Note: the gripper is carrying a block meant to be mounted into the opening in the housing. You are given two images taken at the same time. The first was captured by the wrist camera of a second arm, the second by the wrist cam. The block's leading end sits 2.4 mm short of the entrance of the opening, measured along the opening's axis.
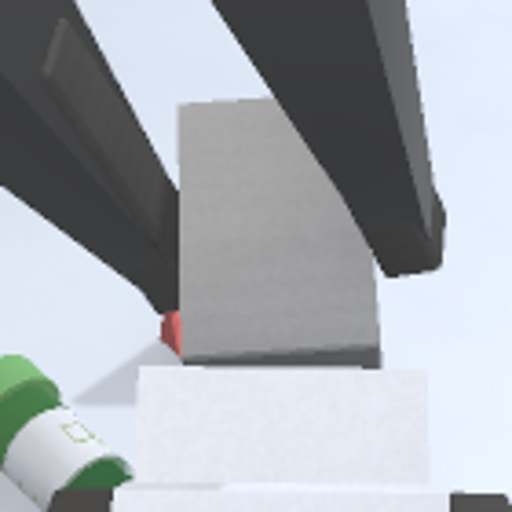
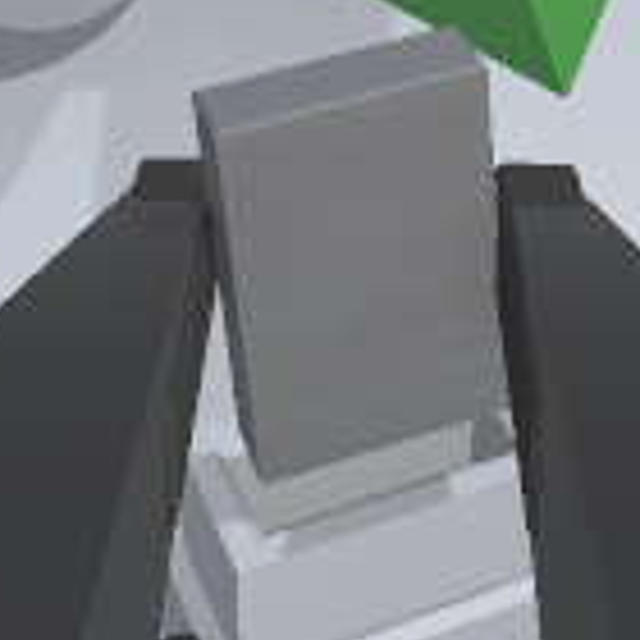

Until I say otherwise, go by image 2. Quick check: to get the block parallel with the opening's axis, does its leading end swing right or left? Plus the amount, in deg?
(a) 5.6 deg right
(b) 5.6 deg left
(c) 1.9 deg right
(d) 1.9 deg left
b

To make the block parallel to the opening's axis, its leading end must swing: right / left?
left

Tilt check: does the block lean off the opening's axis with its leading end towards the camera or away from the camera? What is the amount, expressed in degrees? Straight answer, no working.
5.0 deg towards

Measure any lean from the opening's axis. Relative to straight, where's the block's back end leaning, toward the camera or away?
It's leaning away from the camera.

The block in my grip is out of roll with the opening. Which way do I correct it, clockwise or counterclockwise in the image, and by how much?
Counterclockwise, by 4.0°.

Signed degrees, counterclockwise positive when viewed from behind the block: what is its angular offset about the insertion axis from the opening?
-4.0

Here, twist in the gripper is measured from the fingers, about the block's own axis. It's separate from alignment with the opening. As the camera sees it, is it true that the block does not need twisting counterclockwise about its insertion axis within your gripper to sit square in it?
Yes

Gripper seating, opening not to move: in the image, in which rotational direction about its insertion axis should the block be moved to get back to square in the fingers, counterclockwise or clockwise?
Clockwise
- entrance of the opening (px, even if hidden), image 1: (282, 391)
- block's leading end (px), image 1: (282, 366)
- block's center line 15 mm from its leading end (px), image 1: (276, 229)
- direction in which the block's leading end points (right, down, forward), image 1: [0.05, 0.87, -0.49]
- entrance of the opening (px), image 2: (373, 446)
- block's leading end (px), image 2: (374, 423)
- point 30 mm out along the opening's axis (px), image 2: (381, 114)
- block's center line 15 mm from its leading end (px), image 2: (357, 251)
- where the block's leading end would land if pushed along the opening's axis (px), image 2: (374, 446)
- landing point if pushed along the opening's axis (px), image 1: (282, 391)

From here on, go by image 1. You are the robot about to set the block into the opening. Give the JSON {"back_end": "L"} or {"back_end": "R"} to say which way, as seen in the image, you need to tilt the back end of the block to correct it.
{"back_end": "R"}

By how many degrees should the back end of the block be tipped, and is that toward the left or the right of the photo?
3.1°, toward the right.
